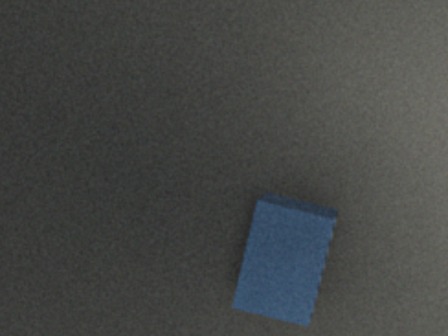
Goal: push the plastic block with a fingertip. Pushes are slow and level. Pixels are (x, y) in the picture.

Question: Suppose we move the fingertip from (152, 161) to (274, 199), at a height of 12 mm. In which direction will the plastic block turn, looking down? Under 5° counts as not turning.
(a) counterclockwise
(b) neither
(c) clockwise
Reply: c
